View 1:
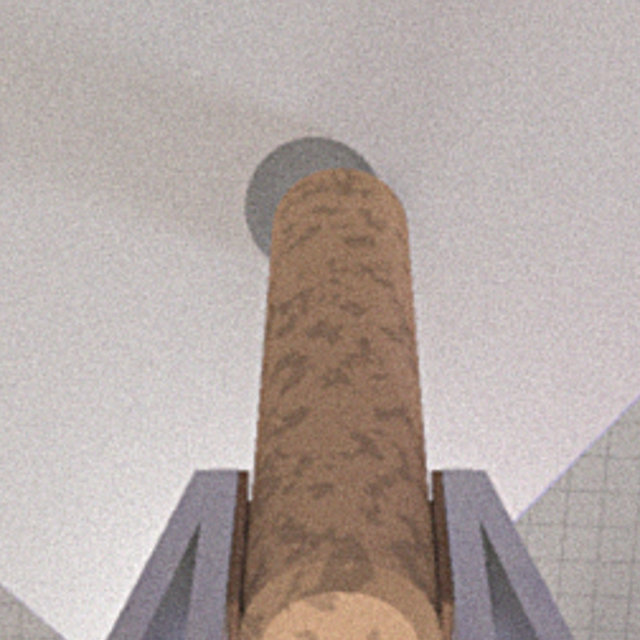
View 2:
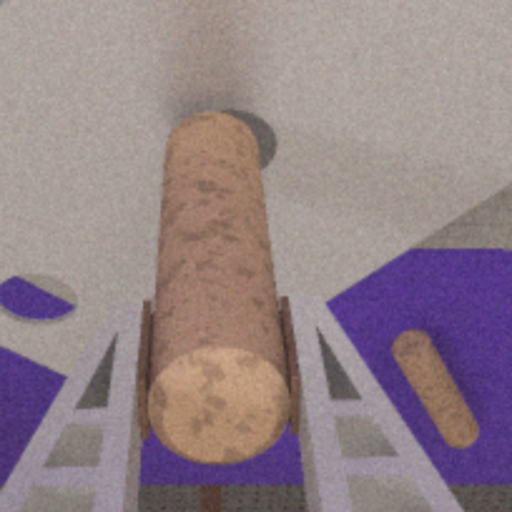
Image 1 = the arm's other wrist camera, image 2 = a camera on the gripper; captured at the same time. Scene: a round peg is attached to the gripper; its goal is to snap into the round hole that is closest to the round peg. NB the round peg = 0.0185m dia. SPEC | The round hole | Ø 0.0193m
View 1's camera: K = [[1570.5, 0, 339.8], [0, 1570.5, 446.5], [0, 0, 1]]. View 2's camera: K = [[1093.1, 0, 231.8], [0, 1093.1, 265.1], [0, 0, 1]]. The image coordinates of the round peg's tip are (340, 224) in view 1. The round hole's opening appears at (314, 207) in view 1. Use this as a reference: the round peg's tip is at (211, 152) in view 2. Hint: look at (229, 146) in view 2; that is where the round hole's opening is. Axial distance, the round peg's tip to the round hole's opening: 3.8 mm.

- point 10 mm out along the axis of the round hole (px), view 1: (313, 213)
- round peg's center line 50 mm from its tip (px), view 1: (340, 426)
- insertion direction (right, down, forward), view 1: [-0.01, -0.23, 0.97]
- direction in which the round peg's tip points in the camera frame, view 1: [0.00, -0.56, 0.83]
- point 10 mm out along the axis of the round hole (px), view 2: (230, 181)
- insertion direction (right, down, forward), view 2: [-0.02, -0.76, 0.65]
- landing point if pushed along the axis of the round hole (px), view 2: (211, 139)
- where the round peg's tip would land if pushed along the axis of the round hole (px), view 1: (339, 221)

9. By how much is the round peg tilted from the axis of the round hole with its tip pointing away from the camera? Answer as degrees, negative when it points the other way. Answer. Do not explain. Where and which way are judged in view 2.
21

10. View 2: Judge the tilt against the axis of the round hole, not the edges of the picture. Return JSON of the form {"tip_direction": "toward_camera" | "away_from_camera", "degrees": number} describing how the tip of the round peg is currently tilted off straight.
{"tip_direction": "away_from_camera", "degrees": 21}

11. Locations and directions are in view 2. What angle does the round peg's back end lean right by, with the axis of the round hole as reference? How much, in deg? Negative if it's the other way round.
1

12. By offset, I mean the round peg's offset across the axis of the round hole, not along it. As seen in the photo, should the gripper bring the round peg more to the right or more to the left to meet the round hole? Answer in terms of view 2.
It should bring it more to the right.

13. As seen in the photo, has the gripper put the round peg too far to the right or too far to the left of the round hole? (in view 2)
It has put it too far to the left.

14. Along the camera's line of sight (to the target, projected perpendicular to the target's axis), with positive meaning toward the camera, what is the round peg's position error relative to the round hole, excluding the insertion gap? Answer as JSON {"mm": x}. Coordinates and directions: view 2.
{"mm": 2.0}

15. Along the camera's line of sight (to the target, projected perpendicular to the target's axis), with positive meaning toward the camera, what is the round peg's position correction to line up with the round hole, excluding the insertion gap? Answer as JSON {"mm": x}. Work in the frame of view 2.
{"mm": -2.0}
